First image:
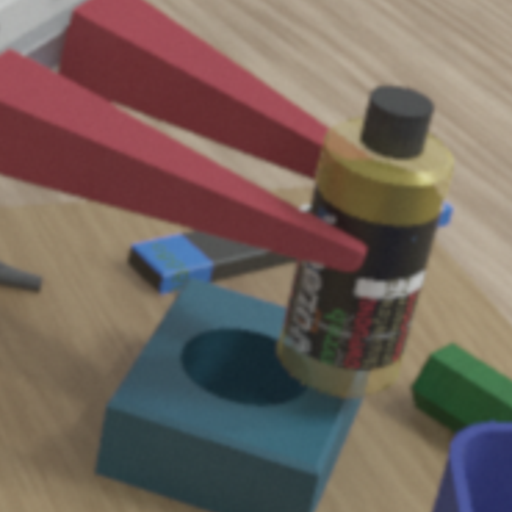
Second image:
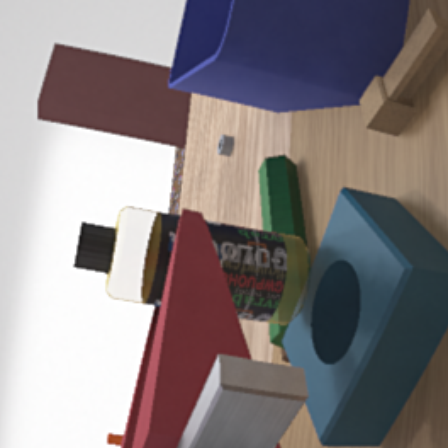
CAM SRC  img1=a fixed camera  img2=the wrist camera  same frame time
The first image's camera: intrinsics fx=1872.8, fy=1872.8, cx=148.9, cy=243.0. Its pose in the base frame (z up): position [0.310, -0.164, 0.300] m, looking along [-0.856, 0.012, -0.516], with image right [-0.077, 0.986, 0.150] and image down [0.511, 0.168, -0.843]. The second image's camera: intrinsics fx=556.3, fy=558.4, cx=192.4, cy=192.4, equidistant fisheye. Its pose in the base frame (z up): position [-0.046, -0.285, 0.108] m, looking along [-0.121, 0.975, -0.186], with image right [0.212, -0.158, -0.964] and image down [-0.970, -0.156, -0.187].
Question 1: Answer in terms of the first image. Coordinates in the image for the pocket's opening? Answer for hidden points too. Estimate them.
[245, 366]

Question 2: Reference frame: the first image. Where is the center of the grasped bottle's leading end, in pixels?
[336, 364]

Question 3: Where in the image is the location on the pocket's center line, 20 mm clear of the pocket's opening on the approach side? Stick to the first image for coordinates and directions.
[259, 302]

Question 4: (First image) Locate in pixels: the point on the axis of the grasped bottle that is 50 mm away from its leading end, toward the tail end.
[377, 199]

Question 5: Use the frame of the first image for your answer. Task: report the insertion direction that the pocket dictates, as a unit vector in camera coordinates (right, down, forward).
[-0.15, 0.84, 0.52]

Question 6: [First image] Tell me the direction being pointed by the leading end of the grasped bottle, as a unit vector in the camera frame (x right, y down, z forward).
[-0.15, 0.84, 0.52]

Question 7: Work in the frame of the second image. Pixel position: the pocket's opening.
[333, 312]

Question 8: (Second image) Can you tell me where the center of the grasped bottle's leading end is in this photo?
[294, 281]

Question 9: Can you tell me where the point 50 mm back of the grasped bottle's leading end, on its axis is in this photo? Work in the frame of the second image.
[157, 259]

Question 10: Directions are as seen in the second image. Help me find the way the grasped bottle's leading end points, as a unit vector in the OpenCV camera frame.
[0.96, 0.19, 0.19]

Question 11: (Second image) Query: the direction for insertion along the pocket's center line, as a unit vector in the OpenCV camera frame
[0.96, 0.19, 0.19]

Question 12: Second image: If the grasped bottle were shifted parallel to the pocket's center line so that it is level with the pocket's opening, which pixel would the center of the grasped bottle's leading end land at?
[311, 283]

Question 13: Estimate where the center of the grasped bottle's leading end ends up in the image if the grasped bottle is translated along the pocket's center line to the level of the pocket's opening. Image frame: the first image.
[331, 386]

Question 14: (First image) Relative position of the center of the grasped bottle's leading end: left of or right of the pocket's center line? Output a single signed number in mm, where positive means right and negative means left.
22.9

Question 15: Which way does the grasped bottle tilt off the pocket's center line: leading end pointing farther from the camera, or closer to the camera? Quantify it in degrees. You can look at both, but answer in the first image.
0 degrees

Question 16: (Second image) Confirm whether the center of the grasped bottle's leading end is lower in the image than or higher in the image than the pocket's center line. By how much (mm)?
higher, 8.6 mm
